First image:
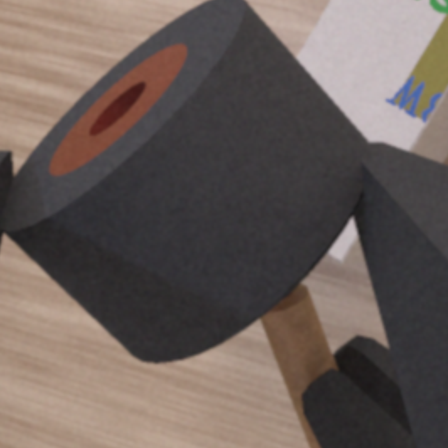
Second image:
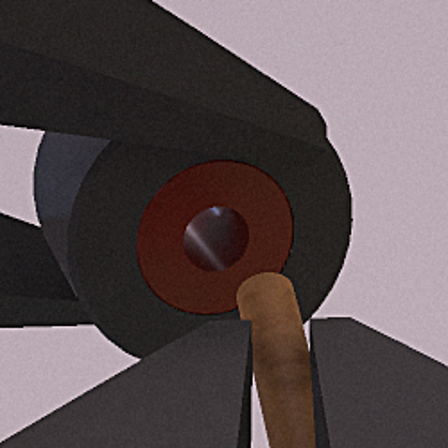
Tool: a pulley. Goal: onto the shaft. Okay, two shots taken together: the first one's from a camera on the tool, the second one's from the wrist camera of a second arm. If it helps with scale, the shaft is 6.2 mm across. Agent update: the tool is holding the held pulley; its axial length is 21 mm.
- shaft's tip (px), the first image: [279, 290]
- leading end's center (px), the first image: [248, 245]
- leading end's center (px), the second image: [216, 239]
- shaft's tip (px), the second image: [263, 288]
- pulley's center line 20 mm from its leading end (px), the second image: [168, 181]
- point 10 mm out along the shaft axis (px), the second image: [248, 227]
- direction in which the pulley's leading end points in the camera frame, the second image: [0.33, 0.46, -0.83]
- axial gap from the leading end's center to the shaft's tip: 8 mm
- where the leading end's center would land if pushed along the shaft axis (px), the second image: [227, 288]
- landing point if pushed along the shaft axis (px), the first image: [272, 309]

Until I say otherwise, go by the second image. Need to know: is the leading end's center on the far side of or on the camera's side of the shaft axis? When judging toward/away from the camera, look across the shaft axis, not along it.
camera's side

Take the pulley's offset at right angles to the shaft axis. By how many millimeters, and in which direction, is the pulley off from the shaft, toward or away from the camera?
1 mm toward the camera

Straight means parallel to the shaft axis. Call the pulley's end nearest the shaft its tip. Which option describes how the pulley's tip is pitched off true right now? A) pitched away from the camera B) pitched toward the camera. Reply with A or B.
B

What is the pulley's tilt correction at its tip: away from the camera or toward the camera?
The tip needs 17° away from the camera.

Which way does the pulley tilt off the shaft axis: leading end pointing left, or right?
right

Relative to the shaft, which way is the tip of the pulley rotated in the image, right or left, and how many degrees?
Right, 13 degrees
